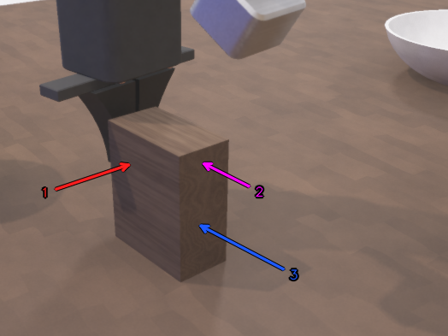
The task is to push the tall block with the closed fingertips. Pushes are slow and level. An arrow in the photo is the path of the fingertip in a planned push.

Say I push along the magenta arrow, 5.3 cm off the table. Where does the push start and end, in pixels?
From (248, 186) to (204, 163)

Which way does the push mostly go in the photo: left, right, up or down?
left

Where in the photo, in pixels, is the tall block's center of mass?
(167, 191)

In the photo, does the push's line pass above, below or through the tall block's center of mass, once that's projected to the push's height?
Above it

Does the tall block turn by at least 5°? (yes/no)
yes
